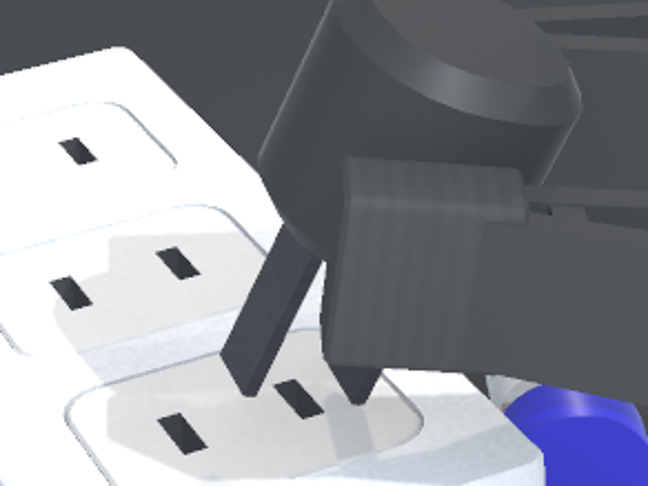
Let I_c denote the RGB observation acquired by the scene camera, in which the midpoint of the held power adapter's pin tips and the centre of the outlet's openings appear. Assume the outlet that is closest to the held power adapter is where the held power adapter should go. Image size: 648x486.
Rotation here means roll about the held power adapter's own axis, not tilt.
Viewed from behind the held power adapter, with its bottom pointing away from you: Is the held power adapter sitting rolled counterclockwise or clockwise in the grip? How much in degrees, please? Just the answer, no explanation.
22.0 degrees counterclockwise

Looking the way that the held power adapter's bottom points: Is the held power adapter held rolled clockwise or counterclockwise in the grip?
Counterclockwise

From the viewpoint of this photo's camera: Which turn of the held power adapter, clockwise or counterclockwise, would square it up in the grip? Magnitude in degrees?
22.0 degrees clockwise

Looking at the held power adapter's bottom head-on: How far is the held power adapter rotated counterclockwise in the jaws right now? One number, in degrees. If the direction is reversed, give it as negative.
-22.0
